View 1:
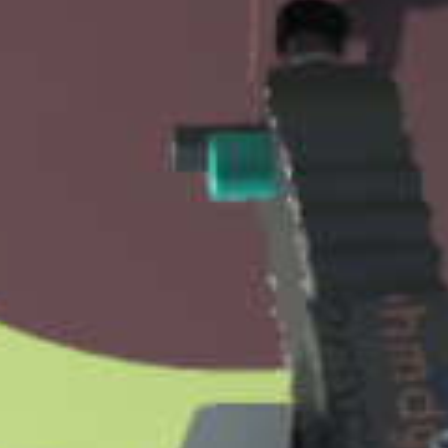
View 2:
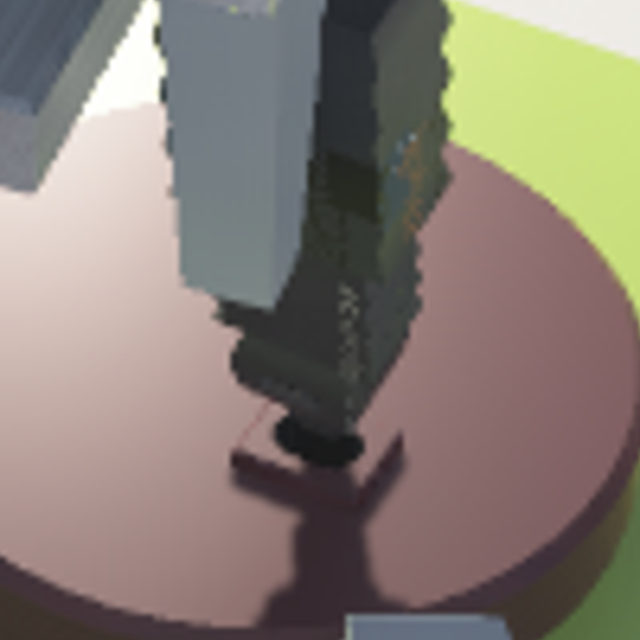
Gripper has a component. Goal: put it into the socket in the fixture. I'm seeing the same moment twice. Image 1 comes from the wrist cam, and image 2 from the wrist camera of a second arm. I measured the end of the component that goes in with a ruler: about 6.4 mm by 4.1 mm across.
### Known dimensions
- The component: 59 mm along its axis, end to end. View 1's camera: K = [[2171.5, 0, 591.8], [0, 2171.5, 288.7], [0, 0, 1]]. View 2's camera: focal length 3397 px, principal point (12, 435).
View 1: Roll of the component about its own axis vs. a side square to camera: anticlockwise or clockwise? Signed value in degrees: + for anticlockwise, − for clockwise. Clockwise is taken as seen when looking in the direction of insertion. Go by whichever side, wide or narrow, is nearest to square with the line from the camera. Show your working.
Across its tip, its midline runs from (287, 53) to (324, 52)
Square to the camera, that would run from (287, 56) to (324, 49)
So it's rolled about 14° clockwise
Answer: -14

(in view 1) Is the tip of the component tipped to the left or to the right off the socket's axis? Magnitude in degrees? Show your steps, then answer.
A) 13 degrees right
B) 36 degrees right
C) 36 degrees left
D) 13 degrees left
Tip at (305, 53)
30 mm back along its center line: (373, 371)
If it were straight, that would be at (265, 373)
The difference has a component of 107.3 px to the right
At about 15.66 px/mm, that's 107.3 / 15.66 = 6.9 mm
Its tail end leans asin(6.9 / 30) = 13° that way, so its tip points to the left
Answer: D

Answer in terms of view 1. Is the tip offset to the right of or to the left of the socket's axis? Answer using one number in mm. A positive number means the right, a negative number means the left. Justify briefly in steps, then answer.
Tip at (305, 53), socket at (312, 35)
Gap along the axis ≈ 2.1 mm
Pushed straight in, it lands at (308, 33)
Its miss has a component of 4.4 px to the left
Scale that way ≈ 13.7 px/mm
Offset = 4.4 / 13.7 = 0.3 mm
Answer: -0.3

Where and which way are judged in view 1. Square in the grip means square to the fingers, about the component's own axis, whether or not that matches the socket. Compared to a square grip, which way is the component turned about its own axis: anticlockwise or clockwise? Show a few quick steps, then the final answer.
Across its tip, its midline runs from (287, 53) to (324, 52)
Square in the fingers, that would run from (287, 56) to (324, 50)
So it's rolled about 11° clockwise
Answer: Clockwise

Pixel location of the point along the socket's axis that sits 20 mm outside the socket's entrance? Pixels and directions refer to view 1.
(287, 236)

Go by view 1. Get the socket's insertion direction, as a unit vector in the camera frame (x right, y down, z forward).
[0.00, -0.76, 0.65]

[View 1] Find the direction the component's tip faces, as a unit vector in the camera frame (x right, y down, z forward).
[-0.23, -0.75, 0.62]

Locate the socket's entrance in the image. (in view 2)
(318, 439)

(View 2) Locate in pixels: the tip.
(323, 419)

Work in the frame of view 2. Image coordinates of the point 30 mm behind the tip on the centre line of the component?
(310, 198)

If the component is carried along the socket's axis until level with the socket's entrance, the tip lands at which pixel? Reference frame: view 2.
(322, 438)
